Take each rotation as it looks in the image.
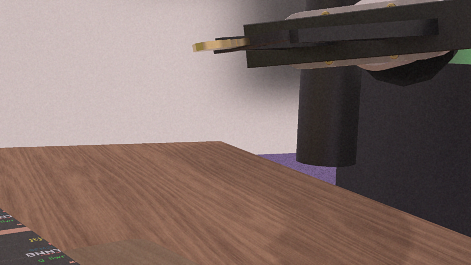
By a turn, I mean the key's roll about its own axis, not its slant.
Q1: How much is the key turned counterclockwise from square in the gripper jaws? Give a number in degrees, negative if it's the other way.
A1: 5
